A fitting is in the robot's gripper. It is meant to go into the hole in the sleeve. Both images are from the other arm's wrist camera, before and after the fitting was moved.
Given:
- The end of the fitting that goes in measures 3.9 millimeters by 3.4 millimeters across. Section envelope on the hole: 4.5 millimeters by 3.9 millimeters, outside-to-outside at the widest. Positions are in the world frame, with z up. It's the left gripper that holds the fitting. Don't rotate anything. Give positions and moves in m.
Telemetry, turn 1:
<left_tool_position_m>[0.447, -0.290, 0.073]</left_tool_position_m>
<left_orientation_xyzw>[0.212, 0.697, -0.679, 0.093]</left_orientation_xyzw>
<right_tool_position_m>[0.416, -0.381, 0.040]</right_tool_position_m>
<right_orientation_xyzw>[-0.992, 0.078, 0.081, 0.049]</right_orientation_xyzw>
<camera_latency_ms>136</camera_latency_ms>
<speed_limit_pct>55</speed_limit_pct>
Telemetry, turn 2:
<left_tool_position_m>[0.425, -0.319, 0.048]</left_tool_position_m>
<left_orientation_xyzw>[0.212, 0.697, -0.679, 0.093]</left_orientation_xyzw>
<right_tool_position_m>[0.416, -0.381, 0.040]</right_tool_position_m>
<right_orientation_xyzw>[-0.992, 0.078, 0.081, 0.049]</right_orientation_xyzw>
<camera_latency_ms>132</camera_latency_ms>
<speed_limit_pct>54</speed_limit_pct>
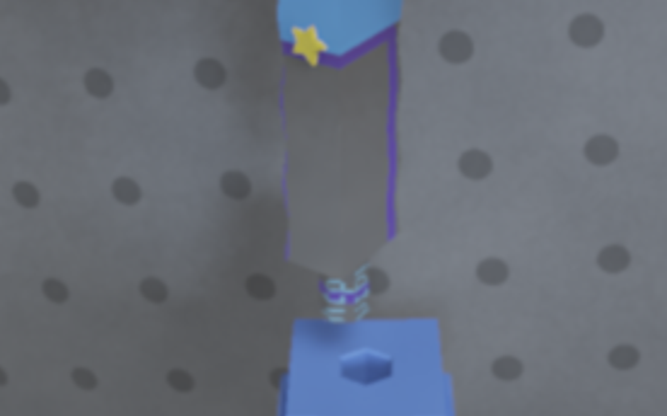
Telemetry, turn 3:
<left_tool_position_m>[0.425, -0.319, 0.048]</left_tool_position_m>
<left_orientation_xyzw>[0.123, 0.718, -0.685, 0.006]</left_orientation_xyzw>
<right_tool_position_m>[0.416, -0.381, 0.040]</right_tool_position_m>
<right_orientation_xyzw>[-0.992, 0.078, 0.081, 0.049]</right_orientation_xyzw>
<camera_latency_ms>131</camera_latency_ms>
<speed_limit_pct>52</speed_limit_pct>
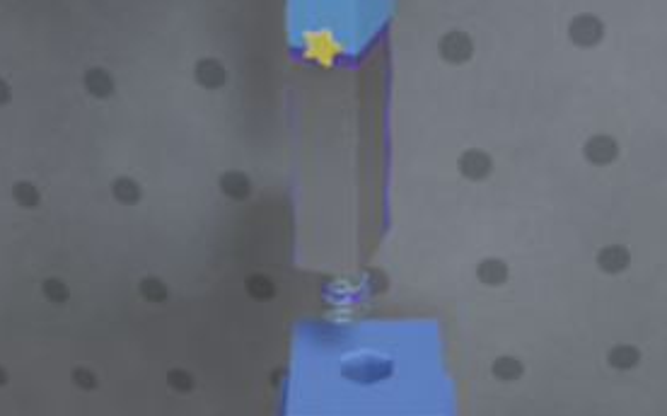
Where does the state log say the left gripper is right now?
[0.425, -0.319, 0.048]
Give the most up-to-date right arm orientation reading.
[-0.992, 0.078, 0.081, 0.049]
